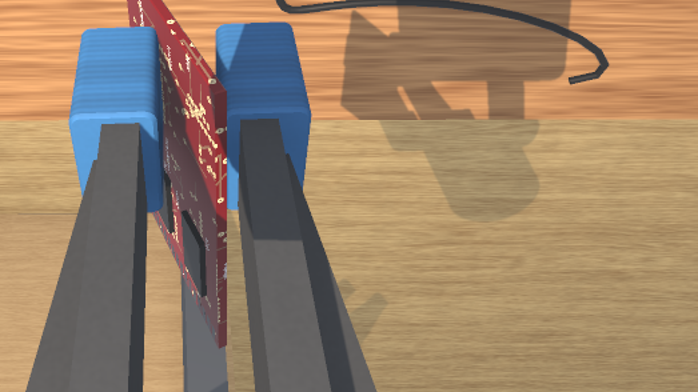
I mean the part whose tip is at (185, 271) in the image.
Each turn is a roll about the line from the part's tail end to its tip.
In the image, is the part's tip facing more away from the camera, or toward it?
away
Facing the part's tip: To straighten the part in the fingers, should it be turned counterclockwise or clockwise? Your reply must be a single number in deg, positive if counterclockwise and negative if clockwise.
22
